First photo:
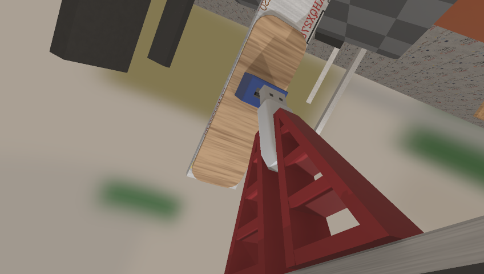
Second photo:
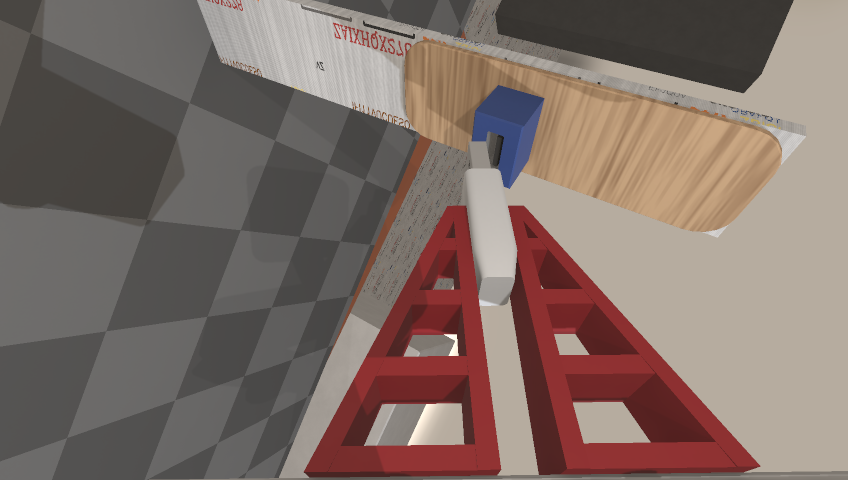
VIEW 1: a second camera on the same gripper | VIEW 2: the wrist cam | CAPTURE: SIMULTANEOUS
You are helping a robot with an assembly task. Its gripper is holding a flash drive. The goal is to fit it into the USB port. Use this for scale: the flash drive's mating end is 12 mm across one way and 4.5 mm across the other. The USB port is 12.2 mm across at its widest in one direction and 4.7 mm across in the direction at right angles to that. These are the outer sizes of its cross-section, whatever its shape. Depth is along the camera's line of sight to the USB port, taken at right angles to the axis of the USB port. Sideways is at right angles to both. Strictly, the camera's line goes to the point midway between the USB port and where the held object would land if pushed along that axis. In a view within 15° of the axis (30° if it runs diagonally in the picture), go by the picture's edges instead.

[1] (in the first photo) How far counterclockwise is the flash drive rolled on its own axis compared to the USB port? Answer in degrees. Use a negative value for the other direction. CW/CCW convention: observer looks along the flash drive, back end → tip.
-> 0
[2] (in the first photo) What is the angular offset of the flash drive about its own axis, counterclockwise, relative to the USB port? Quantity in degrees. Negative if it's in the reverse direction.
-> 0
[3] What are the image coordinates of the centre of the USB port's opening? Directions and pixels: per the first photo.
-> (265,96)
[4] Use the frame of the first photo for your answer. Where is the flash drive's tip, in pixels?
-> (272,92)
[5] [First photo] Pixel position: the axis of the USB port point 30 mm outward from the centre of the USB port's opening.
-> (293,111)
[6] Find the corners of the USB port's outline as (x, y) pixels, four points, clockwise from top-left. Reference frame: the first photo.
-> (257,87), (277,96), (273,105), (253,96)
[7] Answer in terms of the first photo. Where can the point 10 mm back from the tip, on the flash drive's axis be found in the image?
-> (274,106)
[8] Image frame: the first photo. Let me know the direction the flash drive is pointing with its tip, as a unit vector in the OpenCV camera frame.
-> [-0.01, -0.76, 0.65]
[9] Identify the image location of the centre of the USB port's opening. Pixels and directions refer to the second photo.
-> (492,152)
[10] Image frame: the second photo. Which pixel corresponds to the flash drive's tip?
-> (474,159)
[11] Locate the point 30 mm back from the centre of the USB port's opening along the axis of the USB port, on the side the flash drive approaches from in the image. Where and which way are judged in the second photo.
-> (439,222)
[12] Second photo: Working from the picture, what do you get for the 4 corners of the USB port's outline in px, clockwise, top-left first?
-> (487,131), (504,136), (497,172), (482,167)
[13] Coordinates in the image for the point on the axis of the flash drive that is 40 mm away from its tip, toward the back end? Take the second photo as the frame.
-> (493,282)
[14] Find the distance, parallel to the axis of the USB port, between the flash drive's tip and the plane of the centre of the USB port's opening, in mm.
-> 5.1 mm
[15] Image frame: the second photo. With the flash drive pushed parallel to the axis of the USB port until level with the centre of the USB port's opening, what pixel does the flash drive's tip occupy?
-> (482,149)
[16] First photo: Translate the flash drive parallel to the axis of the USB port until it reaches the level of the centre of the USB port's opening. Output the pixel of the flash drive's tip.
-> (268,91)
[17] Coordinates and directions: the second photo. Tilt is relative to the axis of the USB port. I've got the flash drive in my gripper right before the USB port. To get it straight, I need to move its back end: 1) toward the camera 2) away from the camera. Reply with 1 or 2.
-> 2
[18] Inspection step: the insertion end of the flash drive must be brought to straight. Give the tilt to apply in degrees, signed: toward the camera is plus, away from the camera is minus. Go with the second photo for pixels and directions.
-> 14°
